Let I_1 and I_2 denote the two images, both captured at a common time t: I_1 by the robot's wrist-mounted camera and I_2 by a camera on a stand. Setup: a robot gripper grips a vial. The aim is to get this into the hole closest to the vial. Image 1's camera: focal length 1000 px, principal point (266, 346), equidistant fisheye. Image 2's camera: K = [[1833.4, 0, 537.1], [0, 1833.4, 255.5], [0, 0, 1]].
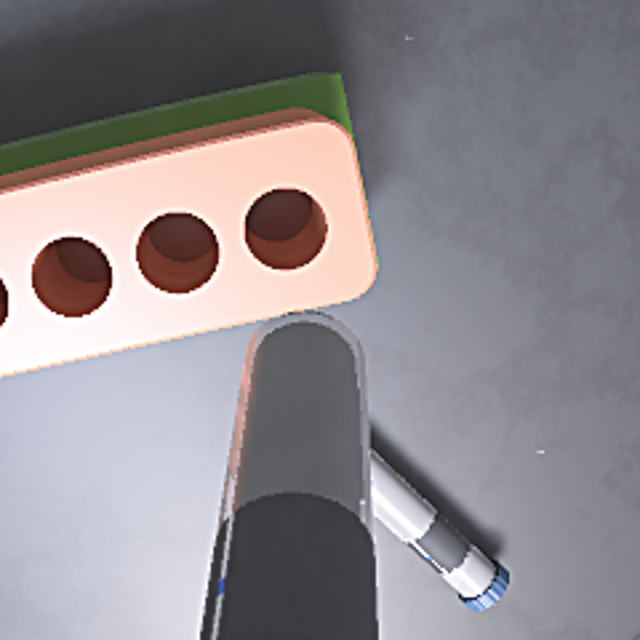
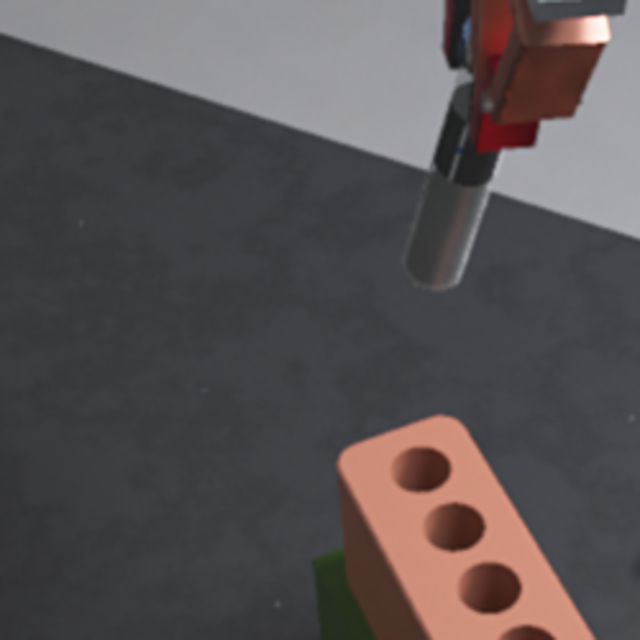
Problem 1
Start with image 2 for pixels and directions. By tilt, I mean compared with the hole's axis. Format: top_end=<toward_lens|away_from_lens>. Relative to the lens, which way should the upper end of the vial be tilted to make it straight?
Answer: top_end=away_from_lens
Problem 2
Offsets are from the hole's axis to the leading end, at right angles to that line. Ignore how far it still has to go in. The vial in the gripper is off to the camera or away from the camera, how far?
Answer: To the camera, 2.2 mm.
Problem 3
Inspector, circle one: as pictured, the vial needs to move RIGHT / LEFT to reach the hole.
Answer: Left
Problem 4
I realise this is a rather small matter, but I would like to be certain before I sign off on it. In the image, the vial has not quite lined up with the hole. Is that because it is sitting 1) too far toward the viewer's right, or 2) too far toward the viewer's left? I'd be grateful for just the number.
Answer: 1
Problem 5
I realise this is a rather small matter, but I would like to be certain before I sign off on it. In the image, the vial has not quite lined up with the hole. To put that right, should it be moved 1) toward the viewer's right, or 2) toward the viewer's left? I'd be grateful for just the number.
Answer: 2
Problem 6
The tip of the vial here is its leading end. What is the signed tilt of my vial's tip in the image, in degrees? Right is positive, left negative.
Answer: -14°
